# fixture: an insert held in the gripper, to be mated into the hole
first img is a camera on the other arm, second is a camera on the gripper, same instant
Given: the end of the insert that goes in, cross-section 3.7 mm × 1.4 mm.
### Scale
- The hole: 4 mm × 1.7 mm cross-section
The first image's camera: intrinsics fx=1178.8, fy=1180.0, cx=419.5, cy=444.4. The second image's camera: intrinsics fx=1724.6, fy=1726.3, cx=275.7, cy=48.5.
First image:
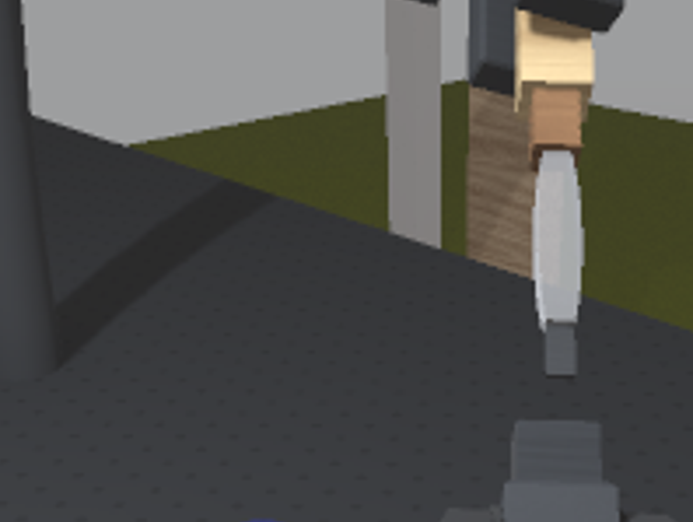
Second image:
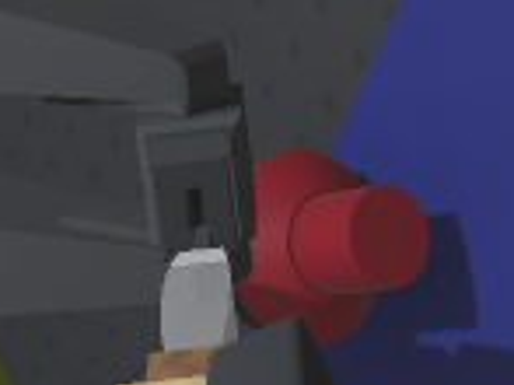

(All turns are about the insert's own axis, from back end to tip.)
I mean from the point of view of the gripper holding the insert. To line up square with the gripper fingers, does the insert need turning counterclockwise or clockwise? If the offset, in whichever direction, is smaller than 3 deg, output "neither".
counterclockwise
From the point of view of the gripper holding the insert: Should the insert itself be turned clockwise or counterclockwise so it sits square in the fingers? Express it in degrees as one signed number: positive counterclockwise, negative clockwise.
+19
